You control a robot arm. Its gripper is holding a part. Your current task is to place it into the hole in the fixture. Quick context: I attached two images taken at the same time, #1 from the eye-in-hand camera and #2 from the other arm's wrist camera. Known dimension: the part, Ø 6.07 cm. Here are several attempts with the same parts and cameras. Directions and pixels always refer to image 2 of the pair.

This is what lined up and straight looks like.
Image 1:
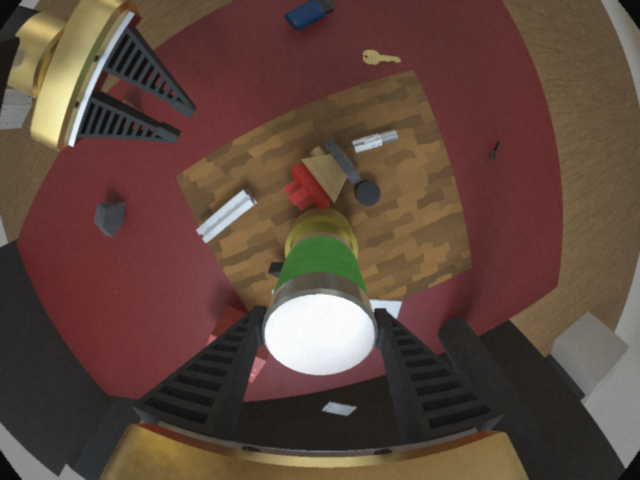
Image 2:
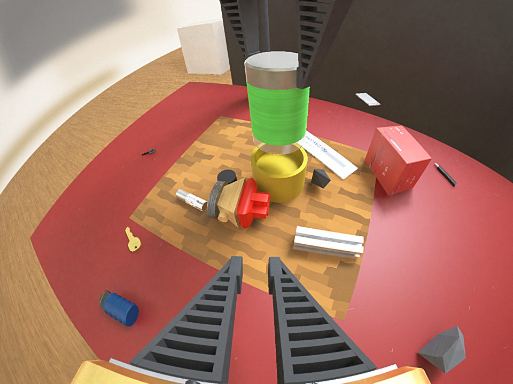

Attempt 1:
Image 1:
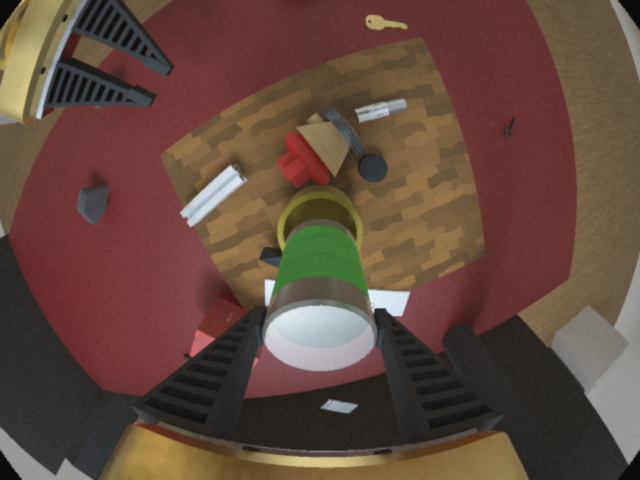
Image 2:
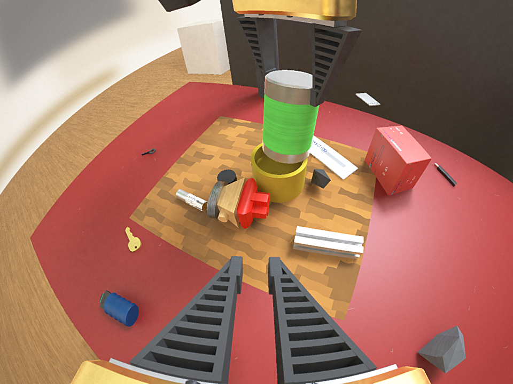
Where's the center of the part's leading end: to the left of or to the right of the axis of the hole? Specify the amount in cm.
0.87 cm right

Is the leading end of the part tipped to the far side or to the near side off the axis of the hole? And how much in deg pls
5 degrees to the near side

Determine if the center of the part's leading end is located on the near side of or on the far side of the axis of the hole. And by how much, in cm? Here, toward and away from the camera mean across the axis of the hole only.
1.00 cm to the far side

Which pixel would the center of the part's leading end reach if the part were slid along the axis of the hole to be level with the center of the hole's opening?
(285,151)

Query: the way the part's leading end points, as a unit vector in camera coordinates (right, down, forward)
[-0.01, 0.66, 0.75]

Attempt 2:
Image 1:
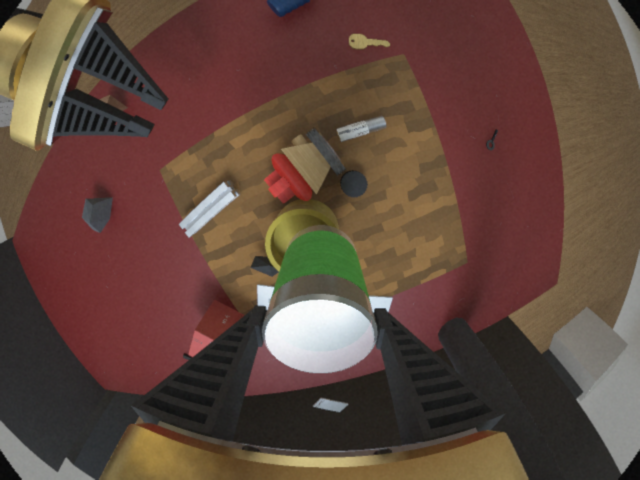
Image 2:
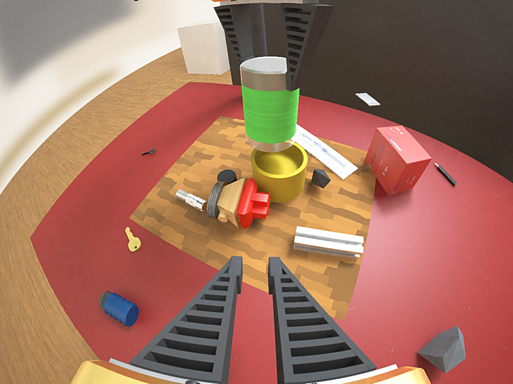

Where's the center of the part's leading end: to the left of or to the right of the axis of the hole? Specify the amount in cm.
1.02 cm left

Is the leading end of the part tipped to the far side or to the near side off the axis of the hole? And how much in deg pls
2 degrees to the near side

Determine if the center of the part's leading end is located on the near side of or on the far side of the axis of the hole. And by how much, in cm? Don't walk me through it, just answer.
1.36 cm to the far side

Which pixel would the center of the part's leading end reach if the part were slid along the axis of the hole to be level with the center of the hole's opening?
(271,149)

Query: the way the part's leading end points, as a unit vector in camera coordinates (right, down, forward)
[0.04, 0.63, 0.78]

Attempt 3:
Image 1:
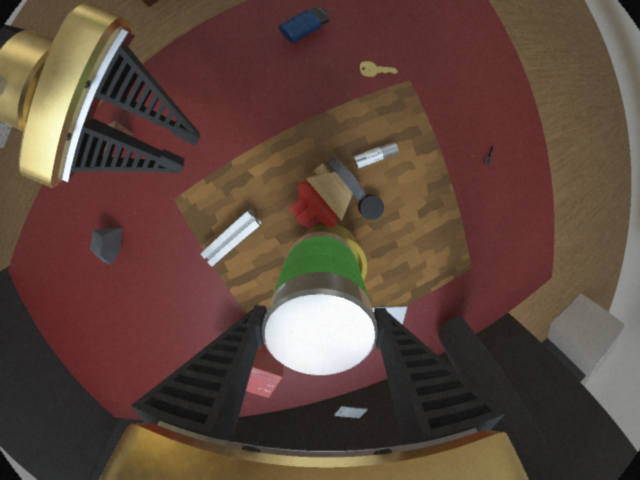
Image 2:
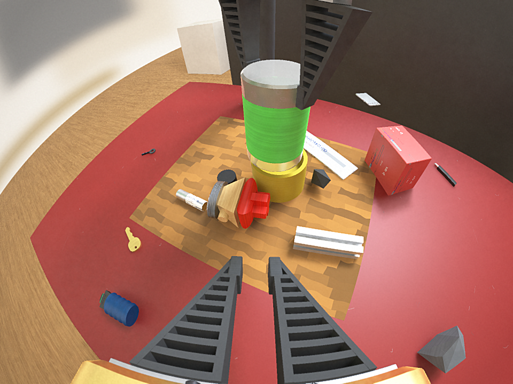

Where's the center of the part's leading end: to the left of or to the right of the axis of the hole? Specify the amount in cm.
0.51 cm left

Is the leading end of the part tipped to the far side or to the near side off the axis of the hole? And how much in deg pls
3 degrees to the far side

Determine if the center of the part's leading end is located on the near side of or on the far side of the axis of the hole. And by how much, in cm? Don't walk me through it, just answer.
2.12 cm to the near side

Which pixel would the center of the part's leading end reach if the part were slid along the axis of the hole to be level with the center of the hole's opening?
(275,168)

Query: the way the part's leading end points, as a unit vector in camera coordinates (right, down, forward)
[0.03, 0.56, 0.83]

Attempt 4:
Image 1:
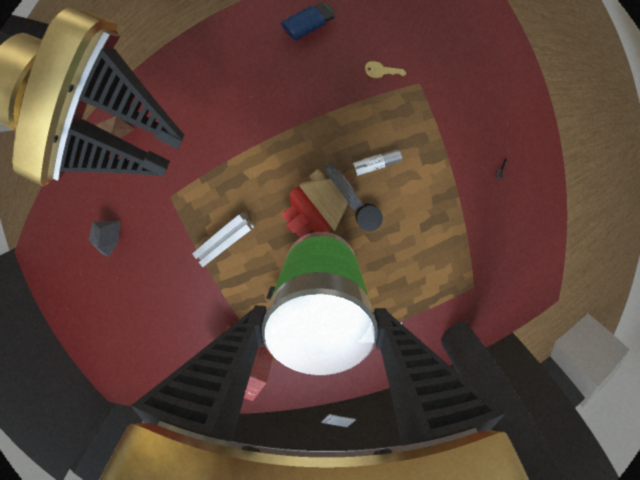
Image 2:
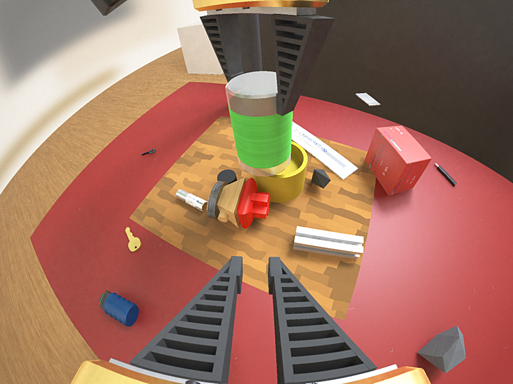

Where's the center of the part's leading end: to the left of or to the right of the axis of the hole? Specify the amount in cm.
1.77 cm left

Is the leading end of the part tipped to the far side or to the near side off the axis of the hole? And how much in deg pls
0 degrees

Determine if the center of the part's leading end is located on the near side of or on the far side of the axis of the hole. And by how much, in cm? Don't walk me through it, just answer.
1.59 cm to the near side

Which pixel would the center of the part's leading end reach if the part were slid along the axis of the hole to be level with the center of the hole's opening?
(265,165)

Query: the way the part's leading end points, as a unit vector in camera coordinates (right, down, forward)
[0.08, 0.60, 0.80]

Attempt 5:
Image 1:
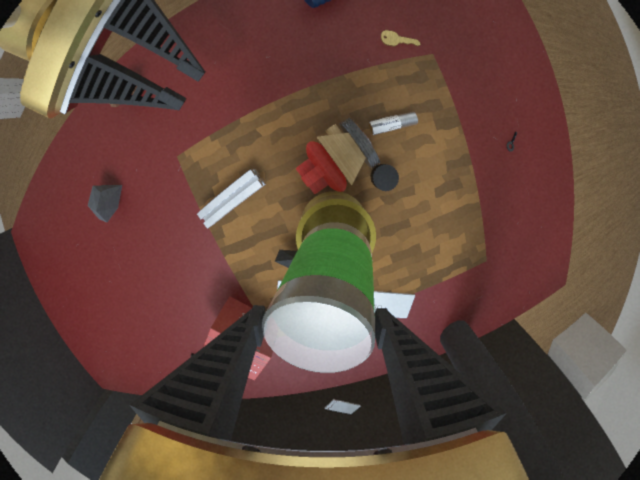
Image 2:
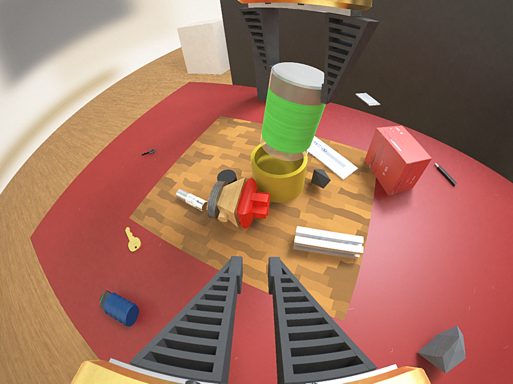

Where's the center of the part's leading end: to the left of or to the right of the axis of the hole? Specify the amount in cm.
0.68 cm right

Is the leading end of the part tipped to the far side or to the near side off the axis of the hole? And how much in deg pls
2 degrees to the far side

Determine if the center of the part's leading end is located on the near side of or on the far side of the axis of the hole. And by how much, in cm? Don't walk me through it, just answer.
0.60 cm to the far side

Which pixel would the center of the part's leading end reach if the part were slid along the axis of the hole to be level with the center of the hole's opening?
(284,153)

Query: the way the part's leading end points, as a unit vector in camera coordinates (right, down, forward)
[-0.10, 0.56, 0.82]
